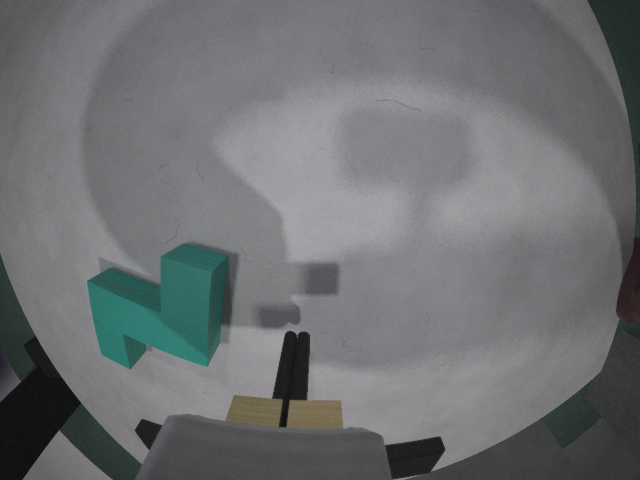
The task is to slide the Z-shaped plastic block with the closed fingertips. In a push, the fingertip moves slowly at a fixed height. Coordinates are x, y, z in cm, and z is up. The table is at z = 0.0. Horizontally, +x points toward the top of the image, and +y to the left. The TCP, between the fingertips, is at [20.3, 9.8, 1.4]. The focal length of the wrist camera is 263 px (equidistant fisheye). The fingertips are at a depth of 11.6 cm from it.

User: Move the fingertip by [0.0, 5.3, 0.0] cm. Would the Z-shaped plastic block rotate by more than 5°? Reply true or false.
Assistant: false

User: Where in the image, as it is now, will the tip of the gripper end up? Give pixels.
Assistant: [193, 331]
